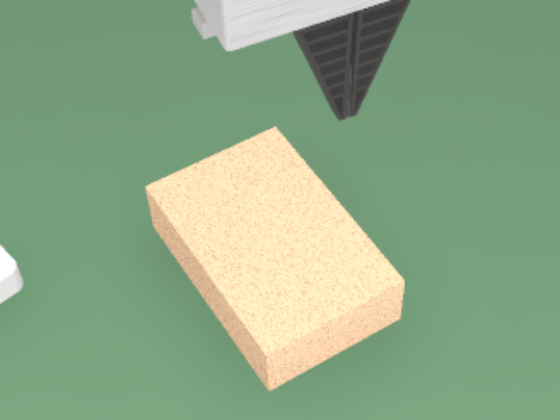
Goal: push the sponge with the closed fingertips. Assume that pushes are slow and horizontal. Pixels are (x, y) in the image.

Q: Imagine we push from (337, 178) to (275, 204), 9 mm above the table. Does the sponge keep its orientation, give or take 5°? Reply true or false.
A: false
